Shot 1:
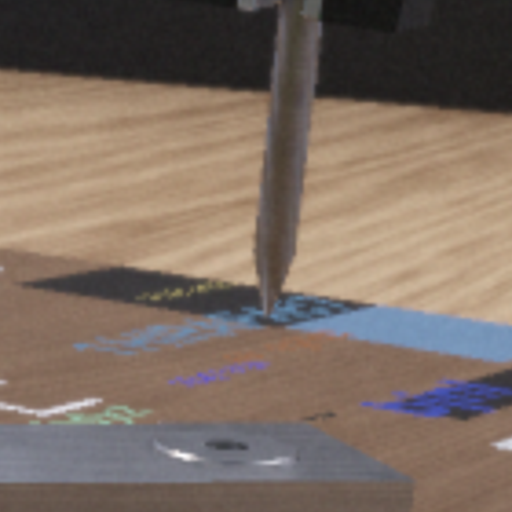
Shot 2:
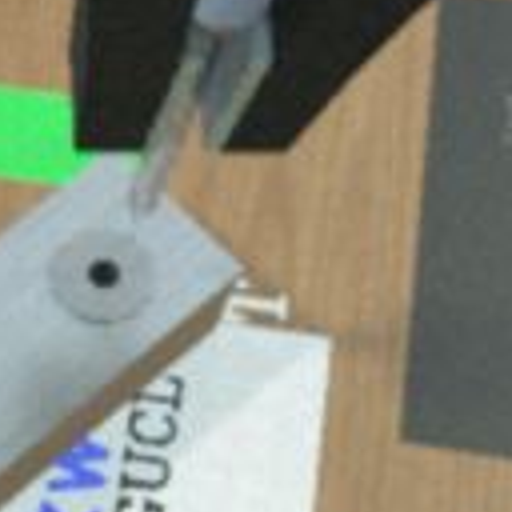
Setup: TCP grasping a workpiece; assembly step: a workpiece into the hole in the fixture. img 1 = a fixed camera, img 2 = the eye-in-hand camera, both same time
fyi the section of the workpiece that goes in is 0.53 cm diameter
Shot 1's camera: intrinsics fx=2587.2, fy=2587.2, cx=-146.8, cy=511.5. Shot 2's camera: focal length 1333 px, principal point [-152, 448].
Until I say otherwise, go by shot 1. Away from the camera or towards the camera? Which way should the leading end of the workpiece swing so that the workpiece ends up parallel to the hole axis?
towards
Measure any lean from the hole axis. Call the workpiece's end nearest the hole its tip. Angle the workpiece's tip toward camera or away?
toward
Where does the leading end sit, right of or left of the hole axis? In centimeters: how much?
0.4 cm right
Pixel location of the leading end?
[267, 316]
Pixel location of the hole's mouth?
[226, 445]
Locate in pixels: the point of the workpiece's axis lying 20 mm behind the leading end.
[285, 157]
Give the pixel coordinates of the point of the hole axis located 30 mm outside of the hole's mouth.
[246, 210]
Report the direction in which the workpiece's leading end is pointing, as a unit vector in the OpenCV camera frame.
[-0.06, 0.95, 0.29]
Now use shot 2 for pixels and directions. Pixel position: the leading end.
[134, 219]
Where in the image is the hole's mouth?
[104, 273]
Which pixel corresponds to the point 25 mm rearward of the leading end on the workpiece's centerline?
[162, 145]
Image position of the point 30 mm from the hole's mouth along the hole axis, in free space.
[124, 189]
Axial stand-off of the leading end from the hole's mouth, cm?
1.7 cm
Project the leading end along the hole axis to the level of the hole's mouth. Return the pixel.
[122, 265]
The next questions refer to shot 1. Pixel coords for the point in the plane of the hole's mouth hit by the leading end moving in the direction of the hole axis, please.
[255, 446]
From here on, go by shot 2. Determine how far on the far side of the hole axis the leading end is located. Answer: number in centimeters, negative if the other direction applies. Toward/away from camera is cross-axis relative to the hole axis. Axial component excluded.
0.2
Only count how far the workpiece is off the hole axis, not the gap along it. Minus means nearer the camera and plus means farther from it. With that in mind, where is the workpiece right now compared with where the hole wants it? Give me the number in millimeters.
+2 mm
